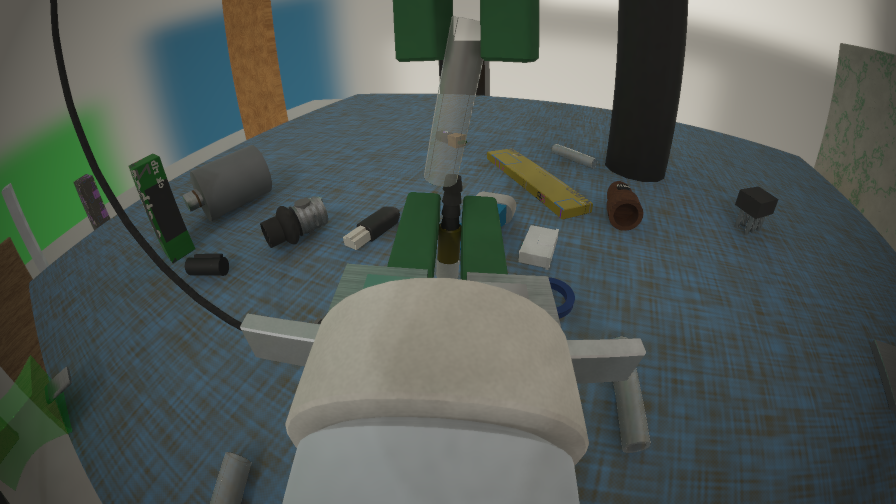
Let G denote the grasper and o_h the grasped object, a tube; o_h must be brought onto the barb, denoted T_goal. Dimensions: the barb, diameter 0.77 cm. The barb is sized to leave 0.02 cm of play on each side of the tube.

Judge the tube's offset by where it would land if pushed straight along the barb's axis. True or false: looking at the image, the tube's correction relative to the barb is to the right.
True
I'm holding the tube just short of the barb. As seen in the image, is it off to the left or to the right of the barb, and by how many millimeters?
To the left, 4.7 mm
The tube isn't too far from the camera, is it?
No, it isn't.
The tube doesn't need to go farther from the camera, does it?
Yes, it does.
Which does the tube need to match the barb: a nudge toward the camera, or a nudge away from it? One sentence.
It needs a nudge away from the camera.
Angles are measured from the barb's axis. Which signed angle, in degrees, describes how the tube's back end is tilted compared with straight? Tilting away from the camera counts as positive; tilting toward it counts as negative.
-4°
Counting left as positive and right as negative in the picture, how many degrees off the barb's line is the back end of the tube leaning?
-7°
